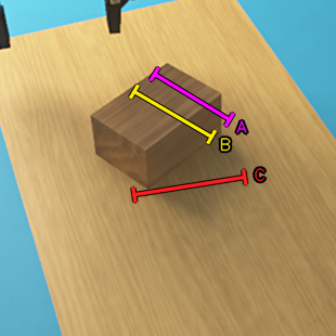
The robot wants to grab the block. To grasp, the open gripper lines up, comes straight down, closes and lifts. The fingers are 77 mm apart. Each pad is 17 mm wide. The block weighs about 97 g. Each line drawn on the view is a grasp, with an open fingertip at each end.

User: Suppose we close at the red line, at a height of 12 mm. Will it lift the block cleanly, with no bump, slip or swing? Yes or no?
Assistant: No
